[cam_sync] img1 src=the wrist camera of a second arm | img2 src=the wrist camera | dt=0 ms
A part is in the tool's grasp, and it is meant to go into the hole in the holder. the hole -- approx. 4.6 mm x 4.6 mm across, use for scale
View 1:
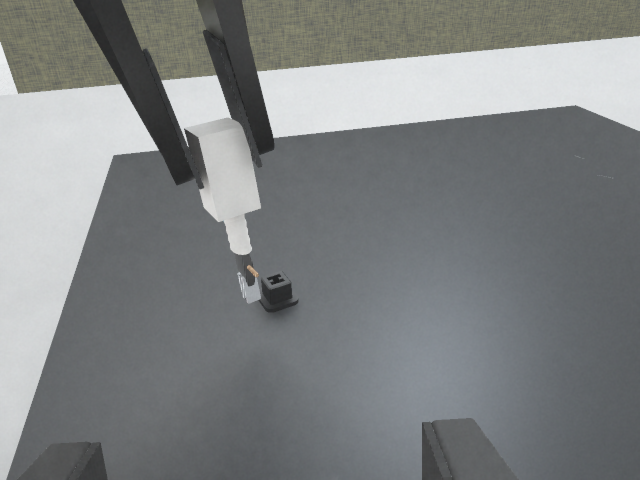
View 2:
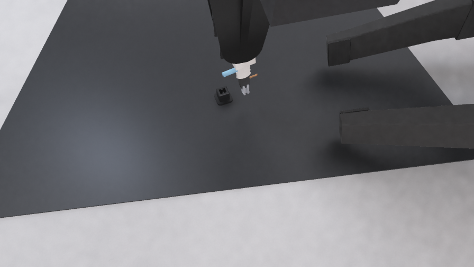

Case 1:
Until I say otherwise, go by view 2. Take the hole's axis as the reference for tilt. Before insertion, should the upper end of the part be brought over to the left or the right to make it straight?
right

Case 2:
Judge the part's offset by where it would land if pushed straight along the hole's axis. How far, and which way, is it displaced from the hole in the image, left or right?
16.0 mm right

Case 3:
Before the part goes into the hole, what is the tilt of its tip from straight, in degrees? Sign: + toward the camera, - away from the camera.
-4.5°

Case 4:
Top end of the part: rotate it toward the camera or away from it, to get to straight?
Away

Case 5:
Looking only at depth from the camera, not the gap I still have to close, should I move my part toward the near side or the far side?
Toward the far side.

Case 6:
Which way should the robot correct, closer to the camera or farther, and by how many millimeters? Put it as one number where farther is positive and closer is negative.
+8.3 mm

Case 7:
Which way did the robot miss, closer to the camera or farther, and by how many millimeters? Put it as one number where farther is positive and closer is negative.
-8.3 mm
